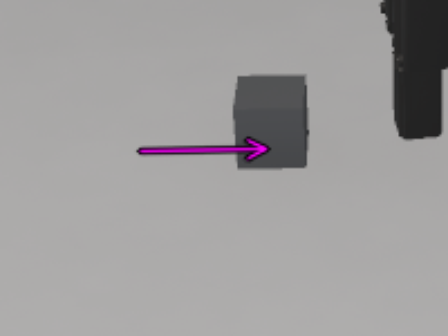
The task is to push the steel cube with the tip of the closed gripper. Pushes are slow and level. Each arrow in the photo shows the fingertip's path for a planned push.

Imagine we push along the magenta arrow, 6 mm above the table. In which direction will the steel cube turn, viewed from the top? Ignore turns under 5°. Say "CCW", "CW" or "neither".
CCW
